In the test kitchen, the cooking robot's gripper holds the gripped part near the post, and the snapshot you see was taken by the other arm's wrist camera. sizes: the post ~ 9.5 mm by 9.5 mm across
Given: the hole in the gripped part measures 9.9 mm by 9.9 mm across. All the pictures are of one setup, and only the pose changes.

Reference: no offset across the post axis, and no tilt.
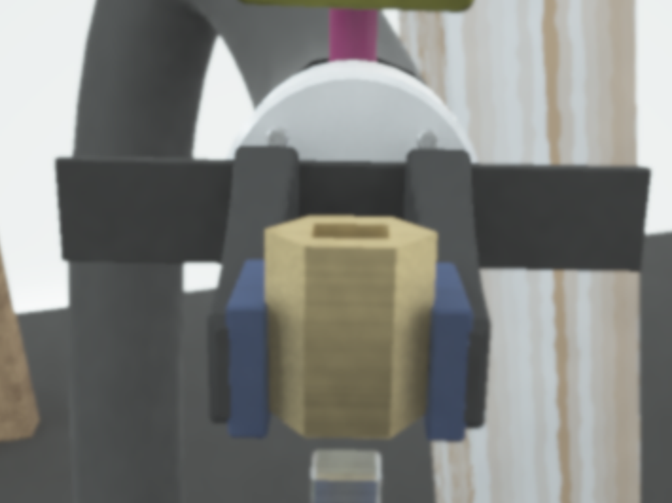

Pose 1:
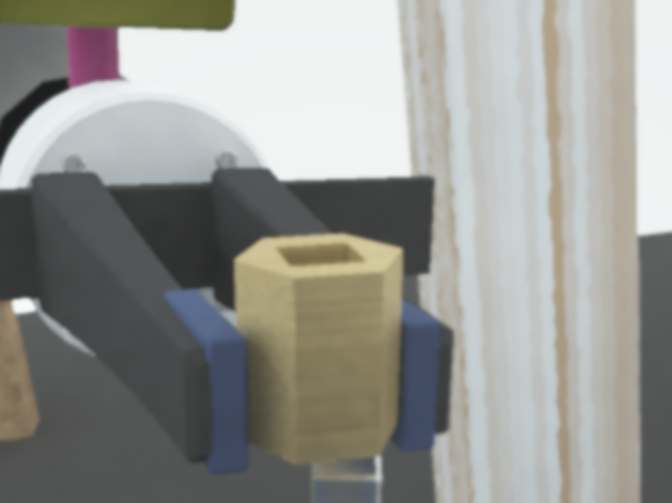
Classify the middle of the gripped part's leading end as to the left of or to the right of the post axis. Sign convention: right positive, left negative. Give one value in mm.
-4

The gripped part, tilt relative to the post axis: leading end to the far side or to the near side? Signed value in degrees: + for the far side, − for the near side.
+2

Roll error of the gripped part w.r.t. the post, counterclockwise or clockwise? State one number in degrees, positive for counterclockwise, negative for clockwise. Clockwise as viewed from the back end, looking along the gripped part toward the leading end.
+16

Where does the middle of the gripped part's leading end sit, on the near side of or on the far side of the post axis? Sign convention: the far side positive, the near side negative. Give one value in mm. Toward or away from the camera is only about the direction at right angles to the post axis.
-1

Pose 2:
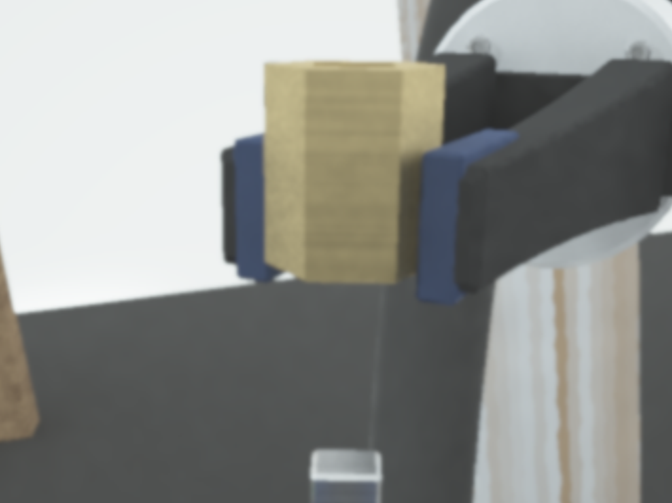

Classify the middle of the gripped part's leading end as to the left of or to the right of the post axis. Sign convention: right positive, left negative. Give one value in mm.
0

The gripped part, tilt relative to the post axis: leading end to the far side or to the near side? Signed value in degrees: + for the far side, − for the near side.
0

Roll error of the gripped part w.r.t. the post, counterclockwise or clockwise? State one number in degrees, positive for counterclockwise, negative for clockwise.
0

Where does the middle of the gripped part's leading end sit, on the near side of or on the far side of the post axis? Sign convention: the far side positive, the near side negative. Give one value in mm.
0

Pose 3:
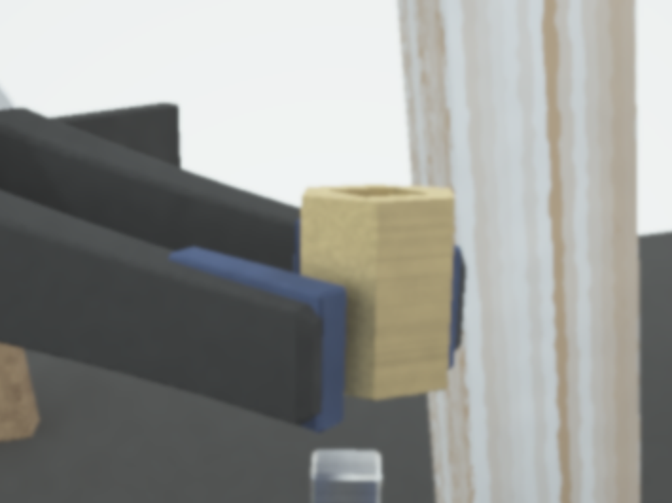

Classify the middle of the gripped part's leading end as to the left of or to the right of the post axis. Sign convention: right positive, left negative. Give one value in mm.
+4

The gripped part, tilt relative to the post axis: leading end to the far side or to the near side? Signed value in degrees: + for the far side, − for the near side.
-3

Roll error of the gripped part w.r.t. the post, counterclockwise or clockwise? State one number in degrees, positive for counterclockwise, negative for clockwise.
+29

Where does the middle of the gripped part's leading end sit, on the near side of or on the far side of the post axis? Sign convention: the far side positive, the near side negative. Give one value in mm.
+1

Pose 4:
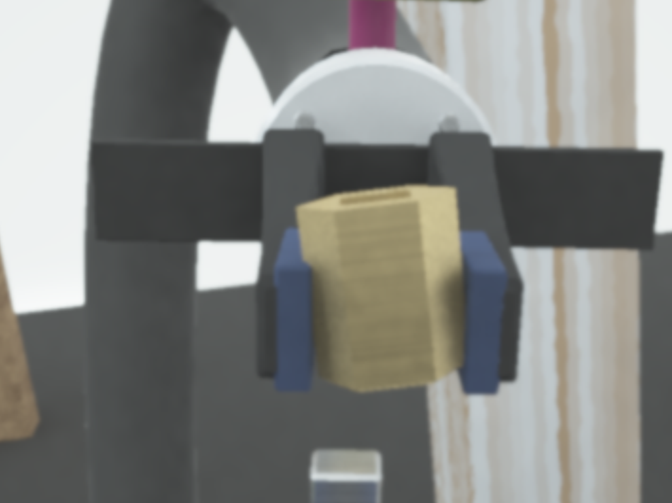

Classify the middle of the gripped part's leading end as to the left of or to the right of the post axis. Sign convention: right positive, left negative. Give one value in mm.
+6

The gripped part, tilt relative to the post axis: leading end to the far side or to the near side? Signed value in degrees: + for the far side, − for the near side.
-3

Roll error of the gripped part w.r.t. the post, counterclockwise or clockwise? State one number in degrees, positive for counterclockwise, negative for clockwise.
0

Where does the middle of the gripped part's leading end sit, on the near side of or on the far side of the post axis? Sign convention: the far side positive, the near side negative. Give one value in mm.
+12

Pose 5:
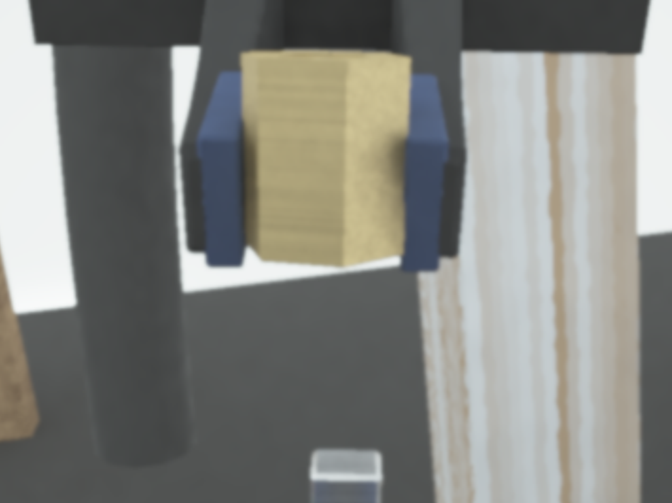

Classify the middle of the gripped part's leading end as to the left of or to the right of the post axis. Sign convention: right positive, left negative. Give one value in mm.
-4

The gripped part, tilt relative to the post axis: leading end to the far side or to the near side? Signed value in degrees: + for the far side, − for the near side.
0

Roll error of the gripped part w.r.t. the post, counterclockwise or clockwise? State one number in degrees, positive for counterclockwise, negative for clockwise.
-15

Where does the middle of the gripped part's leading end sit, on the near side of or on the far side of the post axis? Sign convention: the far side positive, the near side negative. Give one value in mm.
+5

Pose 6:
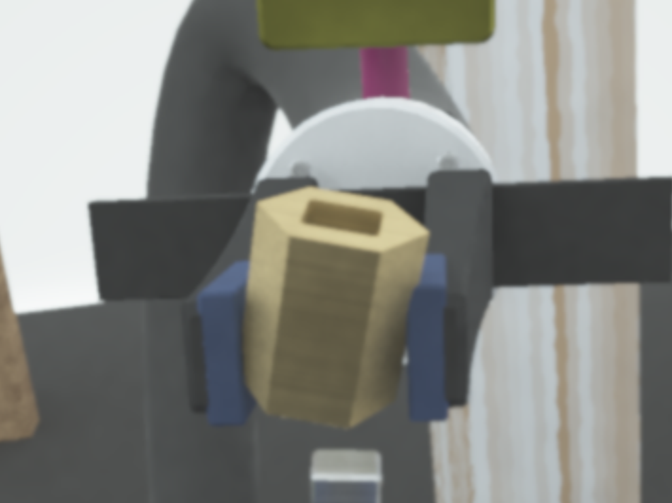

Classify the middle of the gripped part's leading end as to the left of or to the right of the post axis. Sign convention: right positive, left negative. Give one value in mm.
-4

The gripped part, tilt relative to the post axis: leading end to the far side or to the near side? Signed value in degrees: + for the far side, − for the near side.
+9

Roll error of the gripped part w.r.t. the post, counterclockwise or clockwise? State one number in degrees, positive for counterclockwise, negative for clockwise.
-4

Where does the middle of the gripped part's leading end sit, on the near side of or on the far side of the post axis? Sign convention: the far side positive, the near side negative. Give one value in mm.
+3
